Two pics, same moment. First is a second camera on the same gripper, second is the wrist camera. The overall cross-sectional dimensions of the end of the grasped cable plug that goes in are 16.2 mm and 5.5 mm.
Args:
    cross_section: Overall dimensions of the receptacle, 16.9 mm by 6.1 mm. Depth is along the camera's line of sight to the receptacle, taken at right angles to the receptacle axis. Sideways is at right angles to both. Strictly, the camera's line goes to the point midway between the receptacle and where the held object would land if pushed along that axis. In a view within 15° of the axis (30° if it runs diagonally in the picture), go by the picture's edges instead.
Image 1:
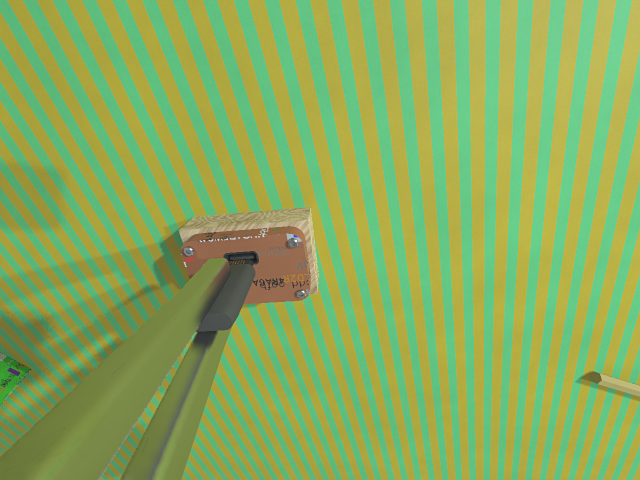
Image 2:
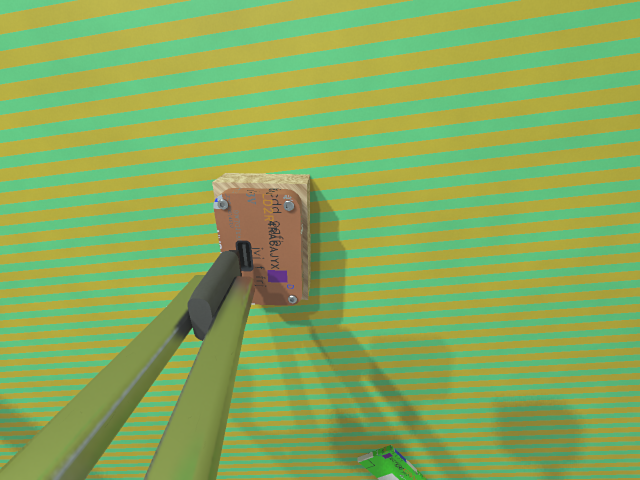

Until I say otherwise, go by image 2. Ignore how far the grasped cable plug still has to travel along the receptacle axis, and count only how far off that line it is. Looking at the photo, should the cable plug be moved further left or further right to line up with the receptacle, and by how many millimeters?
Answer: Further right, 2.2 mm
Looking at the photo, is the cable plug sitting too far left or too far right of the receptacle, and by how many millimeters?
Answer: Too far left, 2.2 mm
